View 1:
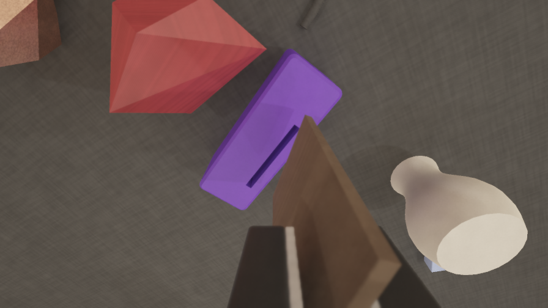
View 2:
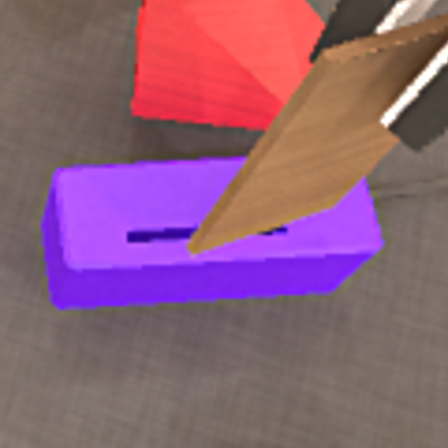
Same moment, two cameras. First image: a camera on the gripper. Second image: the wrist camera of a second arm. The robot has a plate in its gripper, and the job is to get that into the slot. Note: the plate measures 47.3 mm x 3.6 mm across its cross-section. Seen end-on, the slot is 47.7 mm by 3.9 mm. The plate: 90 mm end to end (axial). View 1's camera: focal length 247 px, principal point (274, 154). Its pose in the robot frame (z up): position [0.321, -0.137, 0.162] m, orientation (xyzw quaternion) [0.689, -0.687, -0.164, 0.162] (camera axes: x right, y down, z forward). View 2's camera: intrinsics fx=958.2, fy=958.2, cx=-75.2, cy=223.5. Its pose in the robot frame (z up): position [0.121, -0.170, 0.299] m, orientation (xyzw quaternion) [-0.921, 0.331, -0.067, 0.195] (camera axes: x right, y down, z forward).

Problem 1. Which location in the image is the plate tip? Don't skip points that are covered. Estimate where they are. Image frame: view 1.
(291, 158)

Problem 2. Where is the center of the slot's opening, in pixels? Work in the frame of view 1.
(271, 158)

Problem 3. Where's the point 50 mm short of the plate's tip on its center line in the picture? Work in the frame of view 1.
(300, 219)

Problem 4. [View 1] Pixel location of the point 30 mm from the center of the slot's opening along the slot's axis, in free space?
(270, 188)

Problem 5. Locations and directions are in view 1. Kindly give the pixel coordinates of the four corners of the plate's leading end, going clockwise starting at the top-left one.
(304, 114), (311, 116), (279, 197), (272, 195)

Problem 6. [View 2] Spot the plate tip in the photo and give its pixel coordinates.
(261, 226)

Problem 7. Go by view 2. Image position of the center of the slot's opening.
(206, 232)

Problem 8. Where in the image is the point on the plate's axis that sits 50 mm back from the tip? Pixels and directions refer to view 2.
(339, 132)

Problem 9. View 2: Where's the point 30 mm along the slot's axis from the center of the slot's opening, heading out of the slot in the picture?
(236, 187)

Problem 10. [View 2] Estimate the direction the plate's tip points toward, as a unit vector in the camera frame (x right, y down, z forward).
[-0.06, 0.45, 0.89]

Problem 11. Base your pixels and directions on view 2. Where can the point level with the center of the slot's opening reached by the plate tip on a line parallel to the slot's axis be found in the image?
(247, 243)

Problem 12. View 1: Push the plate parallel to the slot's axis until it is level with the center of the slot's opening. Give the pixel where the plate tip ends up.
(289, 148)

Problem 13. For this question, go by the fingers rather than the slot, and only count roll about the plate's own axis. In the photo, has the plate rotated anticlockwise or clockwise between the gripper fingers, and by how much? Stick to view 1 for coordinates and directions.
It has rotated 19° clockwise between the fingers.

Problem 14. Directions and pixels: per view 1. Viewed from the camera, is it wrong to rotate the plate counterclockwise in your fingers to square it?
No

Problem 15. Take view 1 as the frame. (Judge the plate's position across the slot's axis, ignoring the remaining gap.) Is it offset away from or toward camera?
Toward

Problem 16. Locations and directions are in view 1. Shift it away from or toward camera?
Away

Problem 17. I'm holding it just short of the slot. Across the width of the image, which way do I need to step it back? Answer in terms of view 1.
To the left.

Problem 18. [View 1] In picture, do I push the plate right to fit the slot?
No

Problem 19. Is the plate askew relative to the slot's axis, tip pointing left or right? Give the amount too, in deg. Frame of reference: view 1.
0°

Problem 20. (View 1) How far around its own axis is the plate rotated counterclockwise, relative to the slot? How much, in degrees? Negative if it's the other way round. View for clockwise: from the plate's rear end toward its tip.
17

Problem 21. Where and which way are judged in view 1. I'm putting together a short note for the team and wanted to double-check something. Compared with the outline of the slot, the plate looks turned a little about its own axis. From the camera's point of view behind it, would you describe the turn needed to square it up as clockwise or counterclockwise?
Clockwise

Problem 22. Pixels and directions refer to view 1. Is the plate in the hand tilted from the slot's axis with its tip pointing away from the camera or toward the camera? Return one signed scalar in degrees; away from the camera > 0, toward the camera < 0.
5

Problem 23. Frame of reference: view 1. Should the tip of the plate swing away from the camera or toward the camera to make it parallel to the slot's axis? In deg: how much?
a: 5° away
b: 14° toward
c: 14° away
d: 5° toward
d
